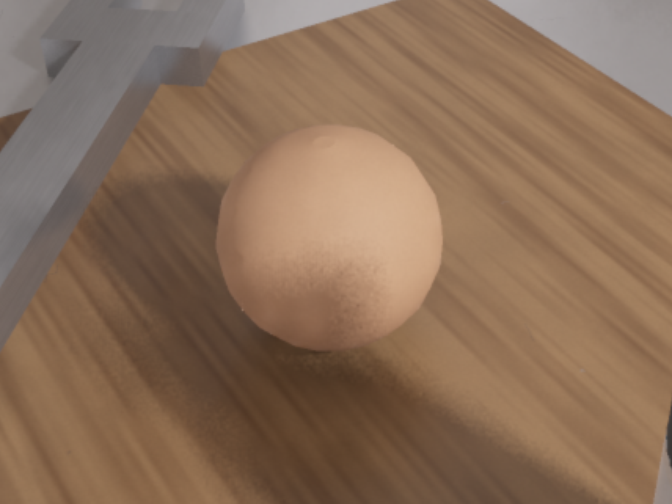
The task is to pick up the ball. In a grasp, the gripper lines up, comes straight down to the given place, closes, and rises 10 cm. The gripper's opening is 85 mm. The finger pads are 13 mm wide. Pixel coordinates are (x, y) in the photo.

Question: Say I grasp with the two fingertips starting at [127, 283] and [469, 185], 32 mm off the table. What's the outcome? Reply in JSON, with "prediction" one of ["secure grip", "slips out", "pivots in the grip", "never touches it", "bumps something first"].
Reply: {"prediction": "secure grip"}
